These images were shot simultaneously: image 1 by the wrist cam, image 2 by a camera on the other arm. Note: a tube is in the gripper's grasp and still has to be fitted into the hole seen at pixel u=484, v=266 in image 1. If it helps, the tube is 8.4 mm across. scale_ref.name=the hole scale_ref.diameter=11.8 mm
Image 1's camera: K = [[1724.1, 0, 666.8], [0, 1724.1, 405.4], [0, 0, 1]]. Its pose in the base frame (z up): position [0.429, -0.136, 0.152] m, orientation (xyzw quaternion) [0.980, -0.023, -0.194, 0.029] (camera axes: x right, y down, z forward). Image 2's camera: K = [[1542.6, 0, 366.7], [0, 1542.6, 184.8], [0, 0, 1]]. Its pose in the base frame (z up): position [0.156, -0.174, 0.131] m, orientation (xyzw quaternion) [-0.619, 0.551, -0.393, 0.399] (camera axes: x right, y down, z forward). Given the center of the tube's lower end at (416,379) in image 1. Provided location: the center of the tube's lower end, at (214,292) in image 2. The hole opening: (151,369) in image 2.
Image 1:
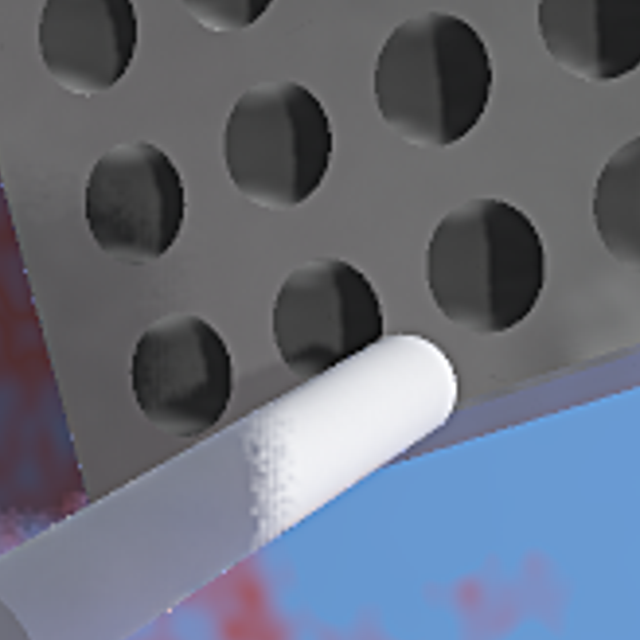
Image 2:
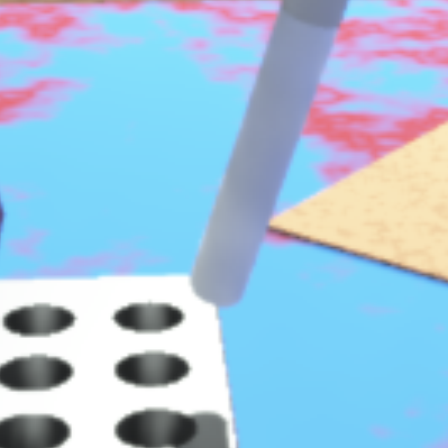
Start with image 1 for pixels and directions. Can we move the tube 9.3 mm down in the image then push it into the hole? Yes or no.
No. That move goes the wrong way. Swing the tube's back end 16.7° up in the image and 4.8° towards the camera, pivoting on its tip. Move the tube 9.3 mm up in the image. Then guide it straight in.
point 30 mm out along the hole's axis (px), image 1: (284,262)
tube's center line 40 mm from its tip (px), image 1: (59,601)
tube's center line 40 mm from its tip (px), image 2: (297,53)
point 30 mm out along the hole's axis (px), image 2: (150,182)
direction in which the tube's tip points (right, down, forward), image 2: [-0.32, 0.83, 0.45]
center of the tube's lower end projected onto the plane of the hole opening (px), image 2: (213,373)
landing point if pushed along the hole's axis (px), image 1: (494,371)
